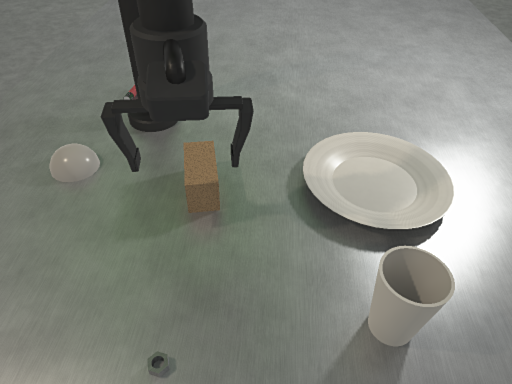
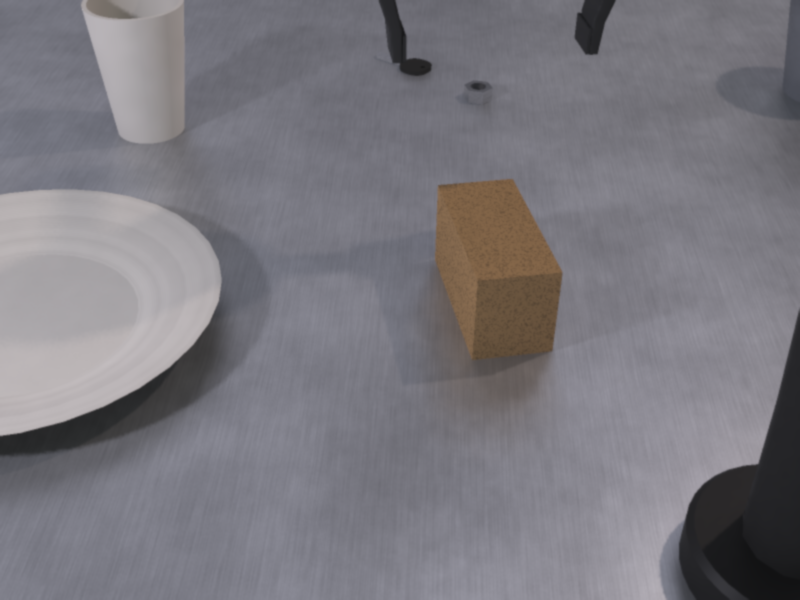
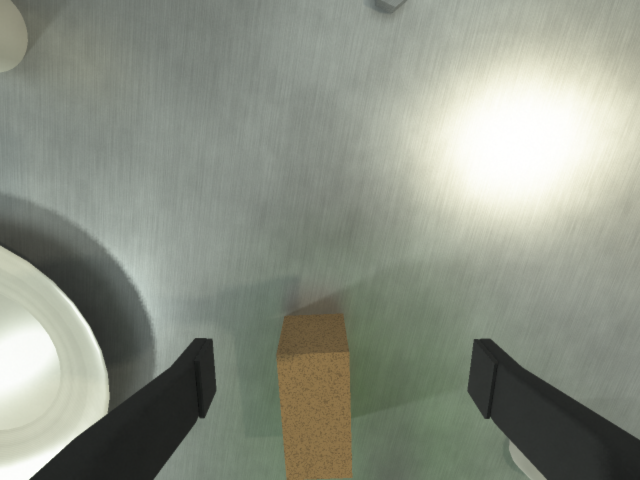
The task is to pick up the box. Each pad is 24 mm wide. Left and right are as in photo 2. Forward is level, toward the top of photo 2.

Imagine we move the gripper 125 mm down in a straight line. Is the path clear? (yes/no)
no
